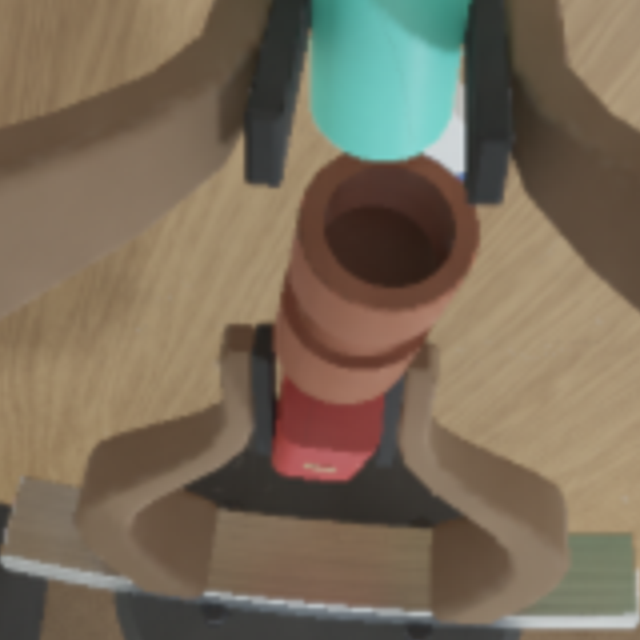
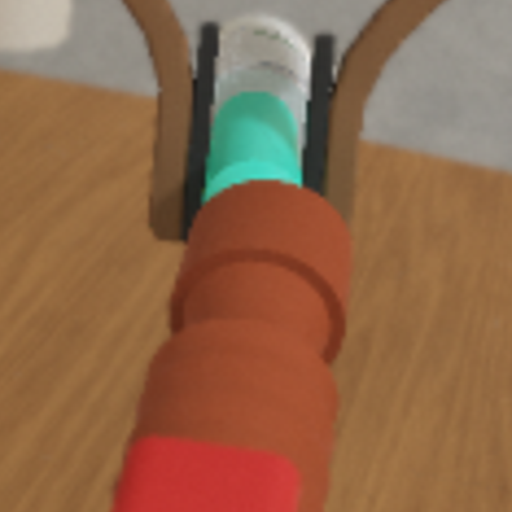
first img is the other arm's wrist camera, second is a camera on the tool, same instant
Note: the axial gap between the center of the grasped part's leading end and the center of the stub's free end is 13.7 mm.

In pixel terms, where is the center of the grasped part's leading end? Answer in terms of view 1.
(390, 225)

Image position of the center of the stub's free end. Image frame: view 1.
(379, 118)

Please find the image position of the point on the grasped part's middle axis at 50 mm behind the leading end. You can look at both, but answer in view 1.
(336, 353)

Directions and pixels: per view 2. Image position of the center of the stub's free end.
(253, 215)

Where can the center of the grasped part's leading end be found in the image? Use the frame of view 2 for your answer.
(270, 248)

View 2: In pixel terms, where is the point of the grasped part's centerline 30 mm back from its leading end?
(230, 451)

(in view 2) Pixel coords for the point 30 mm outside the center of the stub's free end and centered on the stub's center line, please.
(251, 329)

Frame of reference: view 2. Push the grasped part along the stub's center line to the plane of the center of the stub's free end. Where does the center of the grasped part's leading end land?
(270, 203)

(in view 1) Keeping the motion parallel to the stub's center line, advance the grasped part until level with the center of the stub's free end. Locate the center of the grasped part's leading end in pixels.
(399, 134)

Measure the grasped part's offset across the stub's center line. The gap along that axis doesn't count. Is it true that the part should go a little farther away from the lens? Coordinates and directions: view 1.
Yes

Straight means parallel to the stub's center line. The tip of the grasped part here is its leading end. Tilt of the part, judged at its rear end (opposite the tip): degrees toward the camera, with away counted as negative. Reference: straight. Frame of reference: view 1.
-13°

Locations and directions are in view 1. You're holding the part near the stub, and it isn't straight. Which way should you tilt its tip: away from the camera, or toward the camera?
away

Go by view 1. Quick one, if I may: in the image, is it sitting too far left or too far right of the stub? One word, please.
right

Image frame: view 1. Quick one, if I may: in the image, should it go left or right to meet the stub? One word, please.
left
